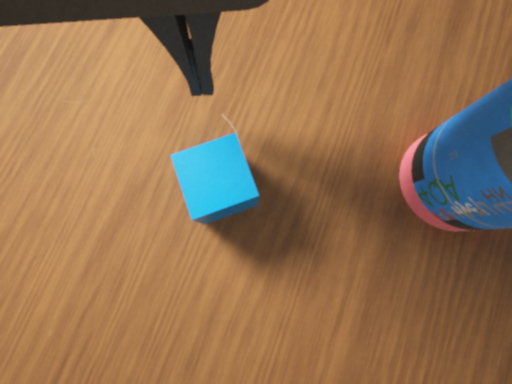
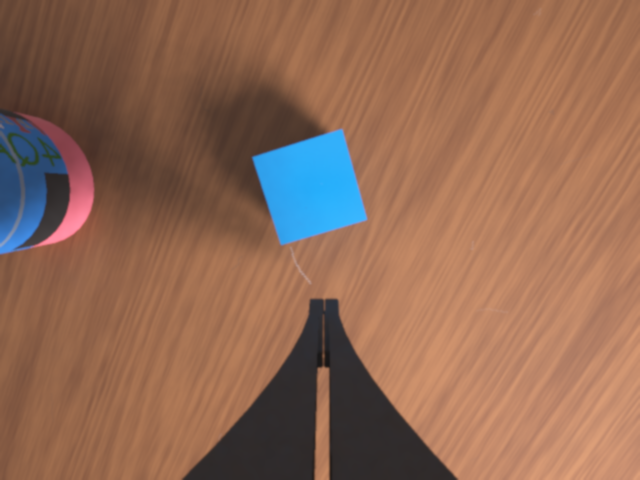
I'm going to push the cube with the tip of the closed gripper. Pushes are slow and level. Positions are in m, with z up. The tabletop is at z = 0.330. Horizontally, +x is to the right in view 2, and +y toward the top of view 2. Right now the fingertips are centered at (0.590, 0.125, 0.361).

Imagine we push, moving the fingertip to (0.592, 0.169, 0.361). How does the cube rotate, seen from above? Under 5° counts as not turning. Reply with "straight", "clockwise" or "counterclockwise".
counterclockwise

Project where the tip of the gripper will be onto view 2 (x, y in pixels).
(330, 205)

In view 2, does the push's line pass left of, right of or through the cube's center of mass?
Right of it
